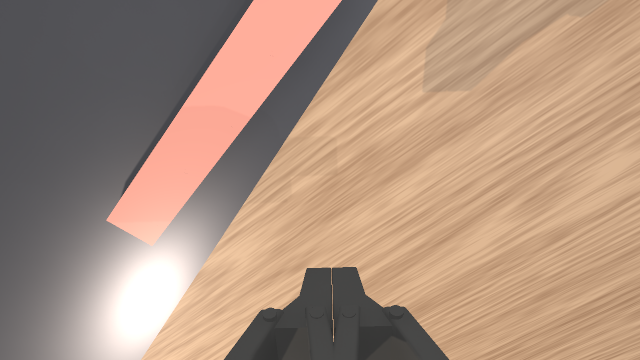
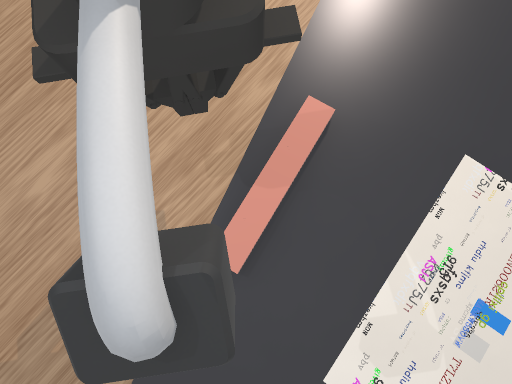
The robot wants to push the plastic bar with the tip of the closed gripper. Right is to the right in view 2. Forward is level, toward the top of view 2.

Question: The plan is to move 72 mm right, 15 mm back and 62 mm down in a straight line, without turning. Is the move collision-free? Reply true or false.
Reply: false
